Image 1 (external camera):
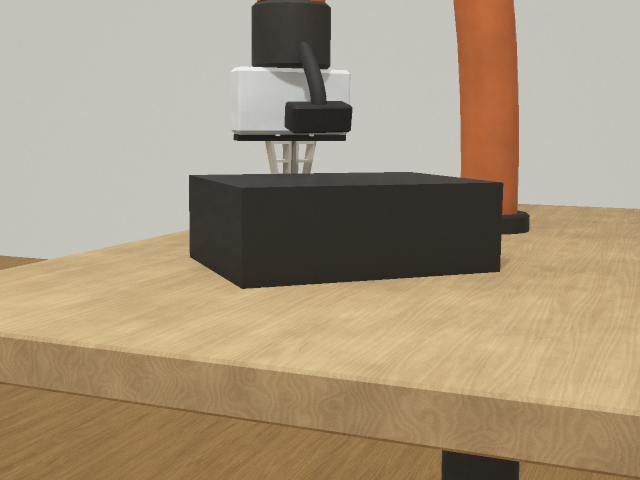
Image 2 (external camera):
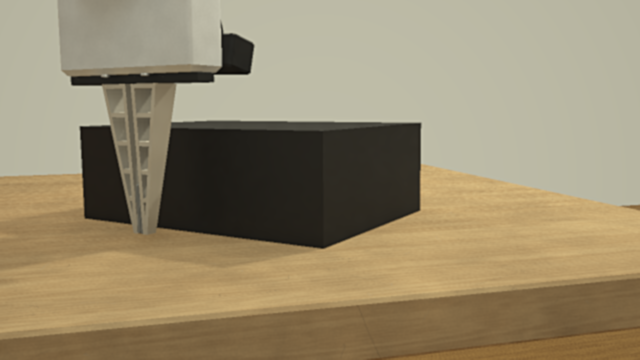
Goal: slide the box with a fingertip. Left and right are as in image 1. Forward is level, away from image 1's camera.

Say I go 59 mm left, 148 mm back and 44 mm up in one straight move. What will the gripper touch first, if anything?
The box
